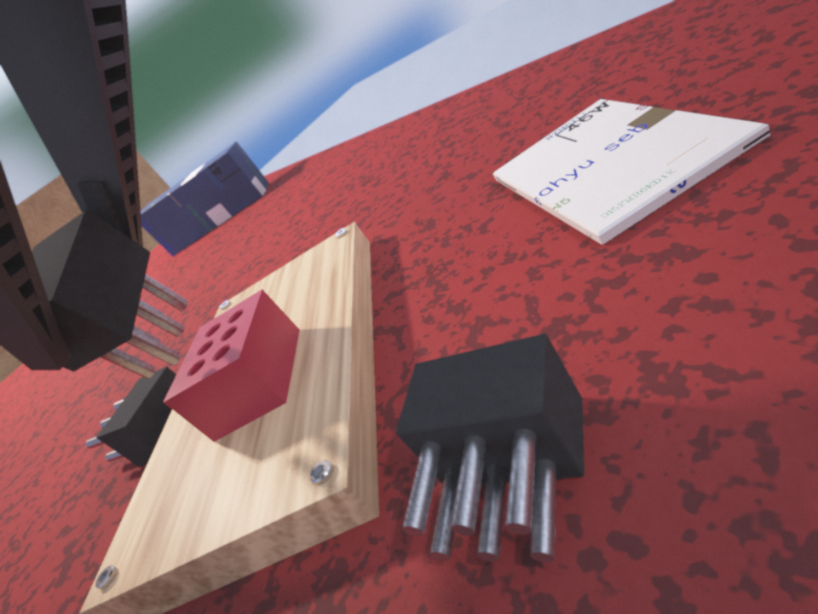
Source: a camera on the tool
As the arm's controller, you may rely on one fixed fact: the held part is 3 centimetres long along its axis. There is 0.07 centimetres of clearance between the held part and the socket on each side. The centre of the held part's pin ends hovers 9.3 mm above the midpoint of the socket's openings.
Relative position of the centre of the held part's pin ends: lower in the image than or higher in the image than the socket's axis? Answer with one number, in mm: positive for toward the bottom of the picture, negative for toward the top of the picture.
+7.3
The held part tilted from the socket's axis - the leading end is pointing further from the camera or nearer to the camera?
Further
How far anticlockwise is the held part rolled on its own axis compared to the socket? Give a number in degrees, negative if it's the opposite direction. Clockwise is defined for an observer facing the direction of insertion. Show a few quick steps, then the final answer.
Across its leading end, its midline runs from (162, 369) to (172, 308)
Matched to the socket, that would run from (164, 368) to (170, 310)
So it's rolled about 5° clockwise
Answer: -5
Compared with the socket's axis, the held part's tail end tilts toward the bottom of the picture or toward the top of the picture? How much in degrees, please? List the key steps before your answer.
Leading end at (167, 337)
20 mm back along its center line: (88, 295)
If it were straight, that would be at (98, 277)
The difference has a component of 19.7 px toward the bottom of the picture
At about 5.03 px/mm, that's 19.7 / 5.03 = 3.9 mm
Its tail end leans asin(3.9 / 20) = 11° that way, so its leading end points toward the top of the picture
Answer: Down, 11°
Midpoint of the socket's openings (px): (216, 340)
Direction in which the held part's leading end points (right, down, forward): [0.48, 0.48, 0.73]
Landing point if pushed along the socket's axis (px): (196, 362)
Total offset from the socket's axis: 7.4 mm
